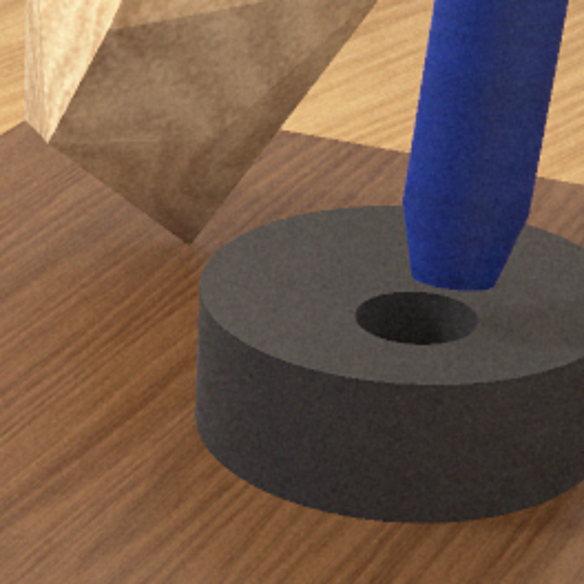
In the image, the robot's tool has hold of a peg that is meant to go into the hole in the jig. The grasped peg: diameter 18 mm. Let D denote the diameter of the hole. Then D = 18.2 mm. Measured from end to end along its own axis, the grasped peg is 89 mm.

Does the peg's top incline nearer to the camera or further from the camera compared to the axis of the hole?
further
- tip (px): (453, 279)
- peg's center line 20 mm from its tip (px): (476, 143)
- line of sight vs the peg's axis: 76 deg
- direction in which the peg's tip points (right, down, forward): [-0.05, 0.91, 0.41]
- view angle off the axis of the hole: 64 deg

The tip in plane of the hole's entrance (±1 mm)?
no
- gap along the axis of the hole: 7.3 mm
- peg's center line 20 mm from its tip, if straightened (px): (467, 150)
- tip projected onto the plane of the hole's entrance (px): (448, 324)
